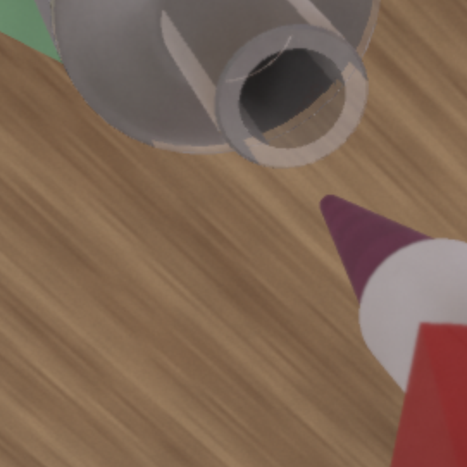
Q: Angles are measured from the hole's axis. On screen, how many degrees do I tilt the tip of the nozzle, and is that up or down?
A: 6°, up

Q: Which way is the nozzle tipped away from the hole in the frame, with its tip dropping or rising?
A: dropping

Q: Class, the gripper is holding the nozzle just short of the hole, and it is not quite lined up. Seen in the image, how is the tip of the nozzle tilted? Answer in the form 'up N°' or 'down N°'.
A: down 6°

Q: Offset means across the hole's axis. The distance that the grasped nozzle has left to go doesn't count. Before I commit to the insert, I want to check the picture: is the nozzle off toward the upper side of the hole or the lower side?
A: It's off toward the lower side in the picture.
